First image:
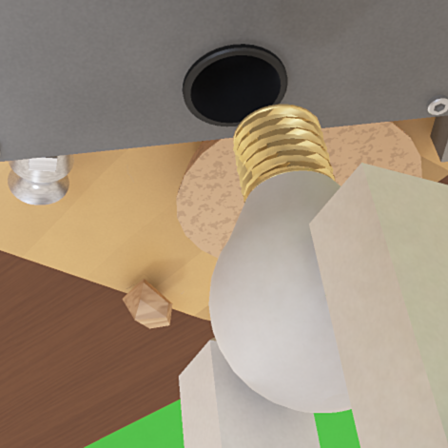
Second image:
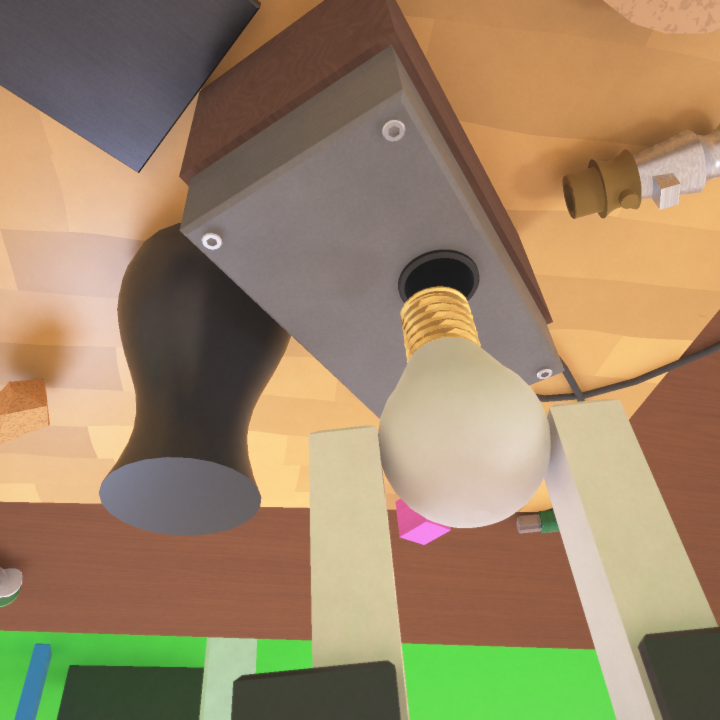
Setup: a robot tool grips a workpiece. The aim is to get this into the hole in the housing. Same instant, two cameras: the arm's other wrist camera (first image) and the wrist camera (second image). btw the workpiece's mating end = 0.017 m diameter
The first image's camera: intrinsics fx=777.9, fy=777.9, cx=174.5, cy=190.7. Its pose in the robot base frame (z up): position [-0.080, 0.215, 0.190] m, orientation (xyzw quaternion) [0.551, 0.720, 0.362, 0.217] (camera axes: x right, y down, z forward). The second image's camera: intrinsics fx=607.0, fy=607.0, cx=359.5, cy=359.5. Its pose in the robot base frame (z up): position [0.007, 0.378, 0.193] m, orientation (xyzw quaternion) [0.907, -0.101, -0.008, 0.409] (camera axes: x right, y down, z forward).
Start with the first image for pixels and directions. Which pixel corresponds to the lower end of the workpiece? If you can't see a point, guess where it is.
x=275, y=134
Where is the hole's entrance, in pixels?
x=235, y=90
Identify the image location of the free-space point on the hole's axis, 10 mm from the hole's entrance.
x=242, y=125
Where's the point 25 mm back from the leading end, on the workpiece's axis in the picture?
x=300, y=239
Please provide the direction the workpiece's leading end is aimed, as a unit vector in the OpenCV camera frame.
[-0.09, -0.76, 0.64]
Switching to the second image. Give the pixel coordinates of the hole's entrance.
x=439, y=285
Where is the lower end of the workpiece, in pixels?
x=434, y=310
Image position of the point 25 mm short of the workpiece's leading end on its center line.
x=451, y=391
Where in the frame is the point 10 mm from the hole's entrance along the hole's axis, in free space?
x=445, y=312
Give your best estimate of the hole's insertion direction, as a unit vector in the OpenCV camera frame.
[-0.07, -0.74, 0.66]
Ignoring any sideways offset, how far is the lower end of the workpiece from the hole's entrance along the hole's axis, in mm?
14 mm
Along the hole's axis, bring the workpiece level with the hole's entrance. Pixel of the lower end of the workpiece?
x=426, y=273
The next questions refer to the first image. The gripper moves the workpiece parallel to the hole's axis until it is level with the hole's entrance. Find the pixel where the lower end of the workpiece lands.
x=263, y=84
